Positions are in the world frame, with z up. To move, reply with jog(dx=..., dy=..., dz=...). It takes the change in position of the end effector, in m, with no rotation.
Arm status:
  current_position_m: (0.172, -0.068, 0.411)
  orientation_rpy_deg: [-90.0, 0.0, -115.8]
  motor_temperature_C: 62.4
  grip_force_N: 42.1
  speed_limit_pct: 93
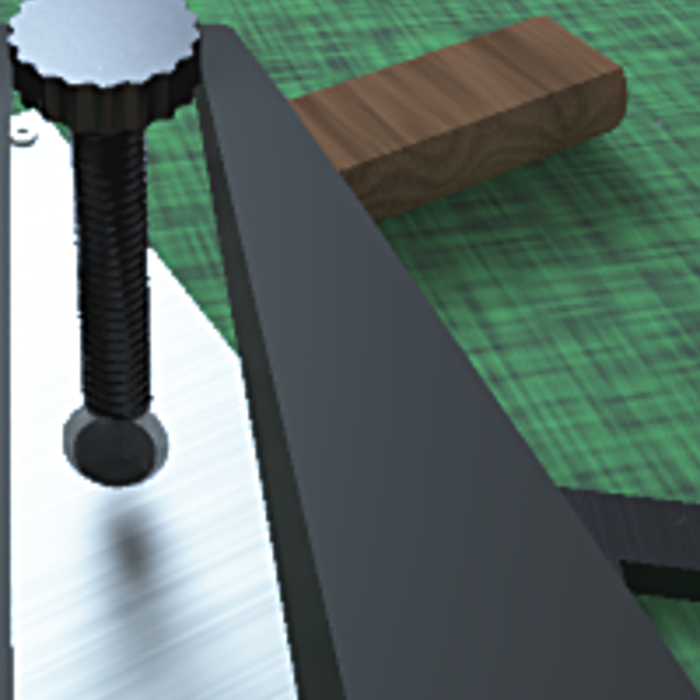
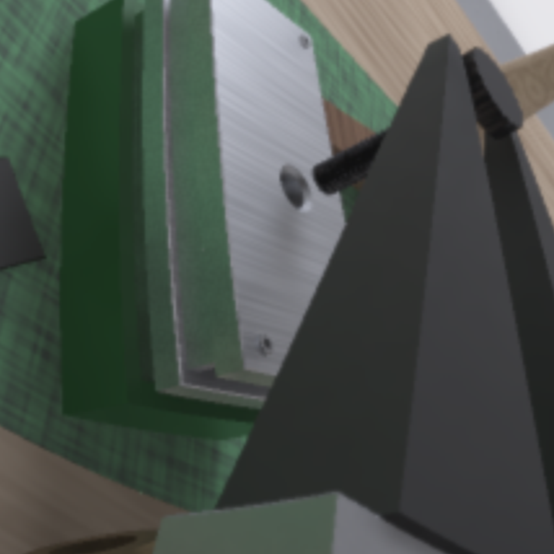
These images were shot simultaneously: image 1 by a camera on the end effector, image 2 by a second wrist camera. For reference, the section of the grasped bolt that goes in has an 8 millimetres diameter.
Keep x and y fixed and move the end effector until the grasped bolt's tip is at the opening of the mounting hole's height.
jog(dx=0.000, dy=0.000, dz=-0.007)
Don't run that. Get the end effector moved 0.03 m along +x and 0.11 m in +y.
jog(dx=0.030, dy=0.110, dz=0.000)
